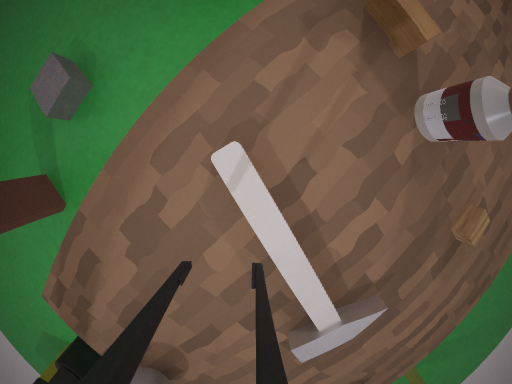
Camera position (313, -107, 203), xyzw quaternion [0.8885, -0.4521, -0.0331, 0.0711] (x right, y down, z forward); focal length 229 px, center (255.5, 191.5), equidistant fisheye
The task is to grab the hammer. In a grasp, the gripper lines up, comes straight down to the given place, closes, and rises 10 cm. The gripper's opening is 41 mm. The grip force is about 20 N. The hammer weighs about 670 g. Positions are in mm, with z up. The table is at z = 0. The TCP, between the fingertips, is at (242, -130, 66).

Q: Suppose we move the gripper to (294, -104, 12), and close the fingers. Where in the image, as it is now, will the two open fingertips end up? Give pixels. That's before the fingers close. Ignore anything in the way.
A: (214, 173) and (263, 173)

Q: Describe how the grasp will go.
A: It swings in the fingers, since they grip too far from its center of mass.

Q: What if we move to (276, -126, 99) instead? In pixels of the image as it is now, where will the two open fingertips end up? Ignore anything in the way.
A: (202, 241) and (285, 242)

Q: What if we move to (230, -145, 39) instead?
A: (208, 269) and (258, 270)
